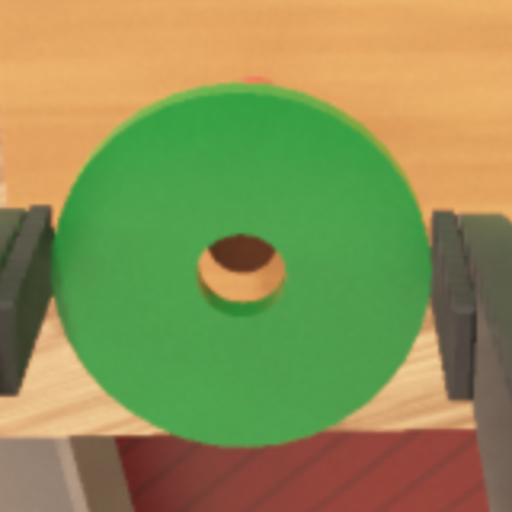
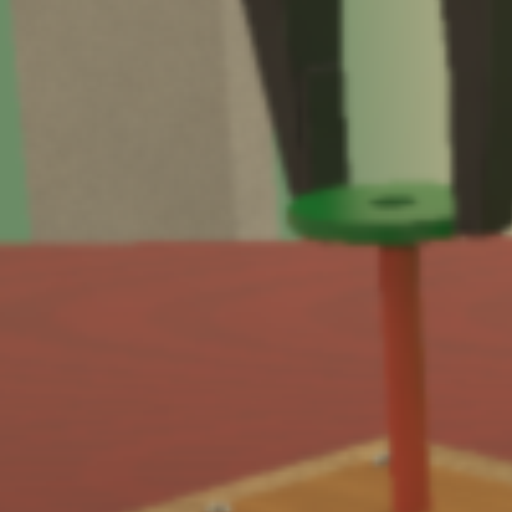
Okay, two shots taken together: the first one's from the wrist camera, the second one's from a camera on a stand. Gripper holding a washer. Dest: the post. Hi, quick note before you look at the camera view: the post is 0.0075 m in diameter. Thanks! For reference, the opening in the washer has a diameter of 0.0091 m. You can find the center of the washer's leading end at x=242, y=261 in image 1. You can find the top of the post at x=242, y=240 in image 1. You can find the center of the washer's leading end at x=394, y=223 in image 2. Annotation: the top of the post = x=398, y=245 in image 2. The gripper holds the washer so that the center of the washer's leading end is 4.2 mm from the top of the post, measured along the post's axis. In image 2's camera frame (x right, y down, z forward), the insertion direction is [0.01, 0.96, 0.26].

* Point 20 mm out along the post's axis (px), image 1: x=235, y=313
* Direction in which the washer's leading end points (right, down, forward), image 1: [0.00, -0.33, 0.94]
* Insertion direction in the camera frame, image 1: [0.00, -0.33, 0.94]
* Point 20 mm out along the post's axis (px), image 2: x=392, y=139
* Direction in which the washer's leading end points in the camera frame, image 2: [0.01, 0.96, 0.26]
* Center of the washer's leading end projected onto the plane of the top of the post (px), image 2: x=395, y=245
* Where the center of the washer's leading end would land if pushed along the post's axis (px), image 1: x=243, y=247
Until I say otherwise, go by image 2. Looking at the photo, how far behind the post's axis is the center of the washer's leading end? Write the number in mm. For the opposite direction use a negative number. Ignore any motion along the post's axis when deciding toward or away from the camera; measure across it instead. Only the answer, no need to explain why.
-0.6
